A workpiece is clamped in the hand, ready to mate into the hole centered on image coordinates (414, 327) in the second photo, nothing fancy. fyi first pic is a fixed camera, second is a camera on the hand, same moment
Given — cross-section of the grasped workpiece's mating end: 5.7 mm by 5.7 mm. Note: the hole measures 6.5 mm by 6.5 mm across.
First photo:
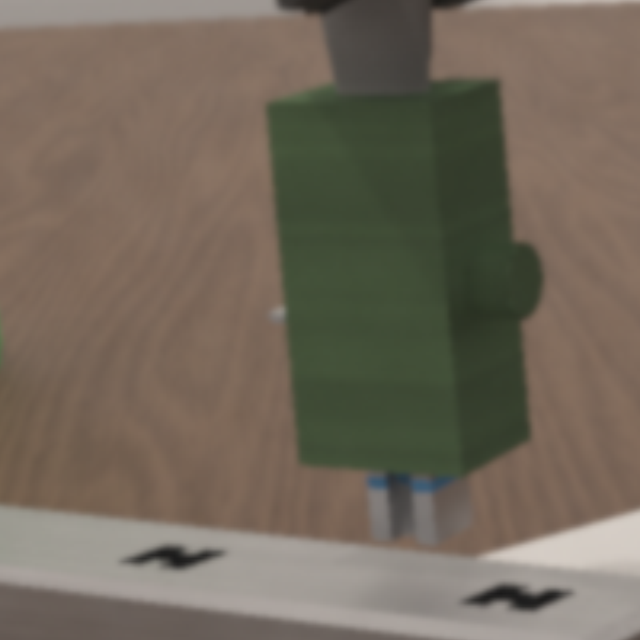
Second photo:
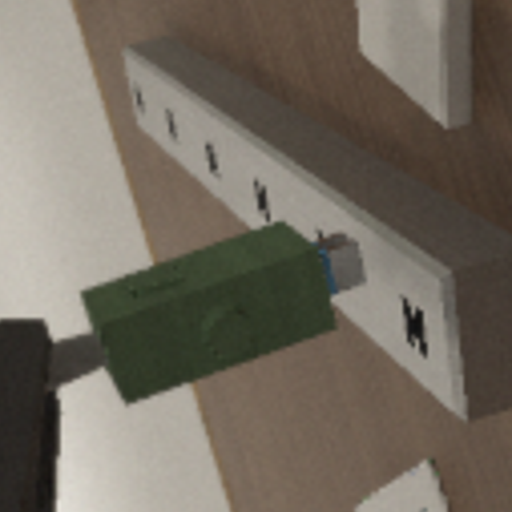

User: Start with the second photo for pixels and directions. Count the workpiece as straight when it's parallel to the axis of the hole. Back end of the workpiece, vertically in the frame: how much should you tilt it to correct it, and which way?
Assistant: 4.2°, up

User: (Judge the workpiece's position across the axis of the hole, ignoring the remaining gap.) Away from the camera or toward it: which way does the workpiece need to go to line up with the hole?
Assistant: toward

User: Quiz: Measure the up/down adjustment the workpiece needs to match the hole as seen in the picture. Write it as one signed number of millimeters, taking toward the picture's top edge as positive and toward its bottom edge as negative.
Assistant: -10 mm

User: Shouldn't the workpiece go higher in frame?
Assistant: No

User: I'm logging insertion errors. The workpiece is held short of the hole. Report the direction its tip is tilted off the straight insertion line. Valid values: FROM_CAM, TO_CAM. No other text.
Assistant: TO_CAM

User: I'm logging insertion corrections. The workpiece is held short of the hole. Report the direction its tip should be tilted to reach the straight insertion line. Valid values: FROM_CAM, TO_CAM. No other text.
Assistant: FROM_CAM

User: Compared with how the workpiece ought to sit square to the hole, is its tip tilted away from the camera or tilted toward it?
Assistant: Toward it
